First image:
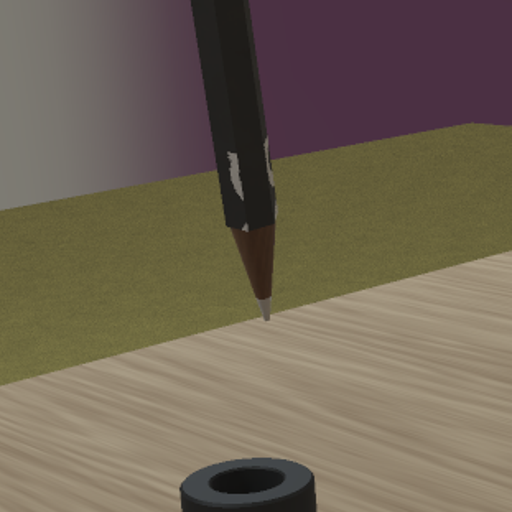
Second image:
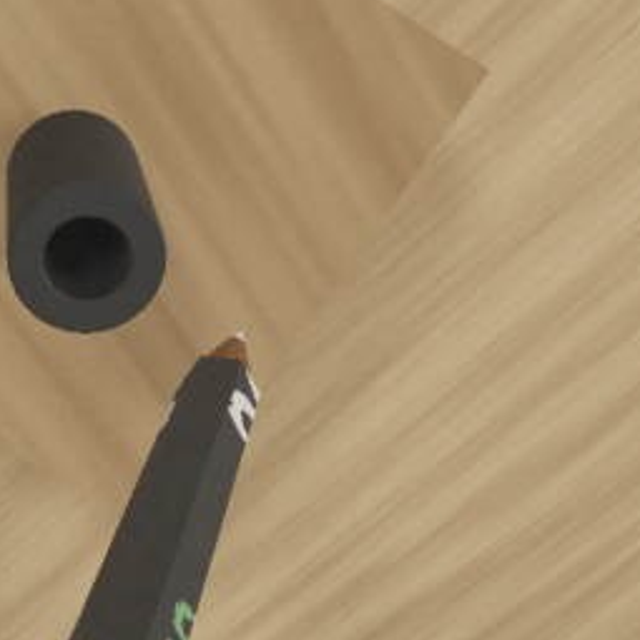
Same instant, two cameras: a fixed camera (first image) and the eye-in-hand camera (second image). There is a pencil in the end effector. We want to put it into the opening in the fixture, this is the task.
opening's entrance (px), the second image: (87, 259)
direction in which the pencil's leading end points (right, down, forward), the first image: [0.09, 0.86, 0.51]
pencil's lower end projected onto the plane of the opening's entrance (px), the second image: (215, 276)
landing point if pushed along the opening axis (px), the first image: (276, 443)
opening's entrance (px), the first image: (247, 479)
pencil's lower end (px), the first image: (267, 320)
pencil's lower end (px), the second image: (239, 334)
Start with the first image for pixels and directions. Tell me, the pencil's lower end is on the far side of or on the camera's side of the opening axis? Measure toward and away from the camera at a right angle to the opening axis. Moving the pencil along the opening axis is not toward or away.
far side
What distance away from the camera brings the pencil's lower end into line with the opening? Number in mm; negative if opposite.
-14.4
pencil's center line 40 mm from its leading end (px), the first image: (227, 55)
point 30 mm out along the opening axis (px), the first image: (228, 267)
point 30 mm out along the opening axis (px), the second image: (103, 356)
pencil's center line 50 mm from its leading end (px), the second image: (159, 555)
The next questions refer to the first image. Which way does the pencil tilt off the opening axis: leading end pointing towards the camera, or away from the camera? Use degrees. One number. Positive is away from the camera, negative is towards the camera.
14.8
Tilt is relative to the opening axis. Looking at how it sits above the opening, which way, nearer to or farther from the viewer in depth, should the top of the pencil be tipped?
Away from the viewer
